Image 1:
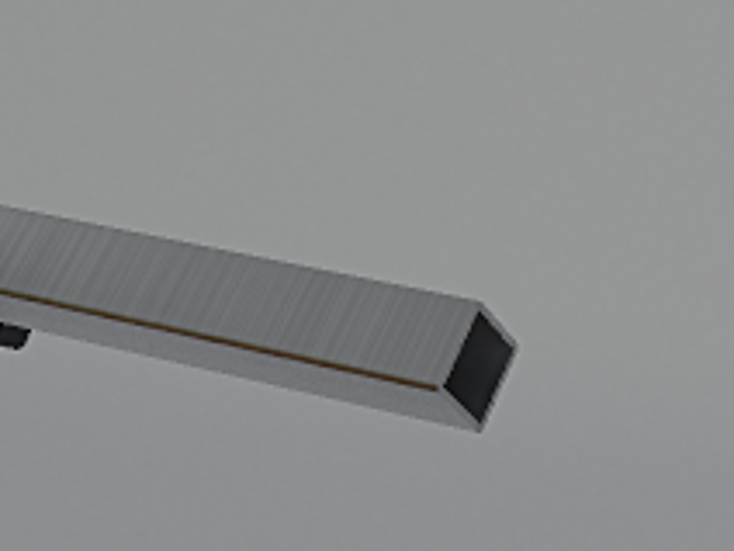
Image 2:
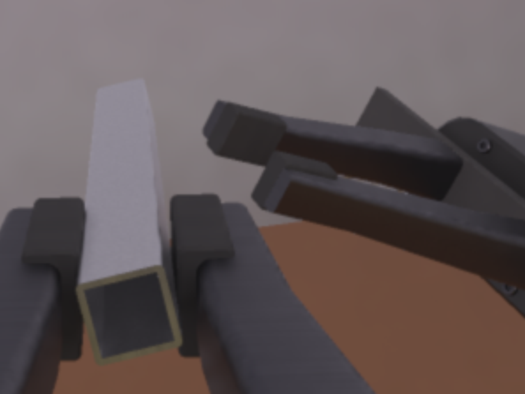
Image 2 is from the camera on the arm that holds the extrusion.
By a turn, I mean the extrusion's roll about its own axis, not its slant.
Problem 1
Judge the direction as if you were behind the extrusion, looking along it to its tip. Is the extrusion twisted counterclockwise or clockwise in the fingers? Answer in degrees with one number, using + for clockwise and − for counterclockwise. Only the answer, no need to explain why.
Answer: -13
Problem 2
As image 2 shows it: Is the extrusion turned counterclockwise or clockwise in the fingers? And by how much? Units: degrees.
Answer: 13 deg counterclockwise
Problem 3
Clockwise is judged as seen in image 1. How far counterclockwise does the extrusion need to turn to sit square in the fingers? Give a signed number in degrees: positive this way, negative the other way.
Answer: 13
